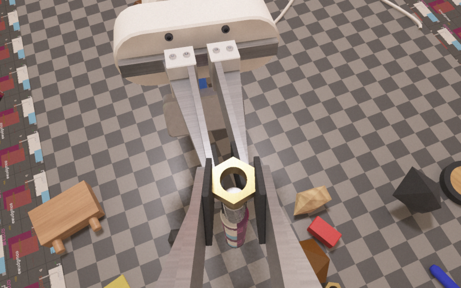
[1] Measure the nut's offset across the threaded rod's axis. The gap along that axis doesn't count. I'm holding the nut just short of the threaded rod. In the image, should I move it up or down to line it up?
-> down
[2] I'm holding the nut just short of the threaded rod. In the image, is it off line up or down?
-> up
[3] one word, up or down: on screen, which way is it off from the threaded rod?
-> up
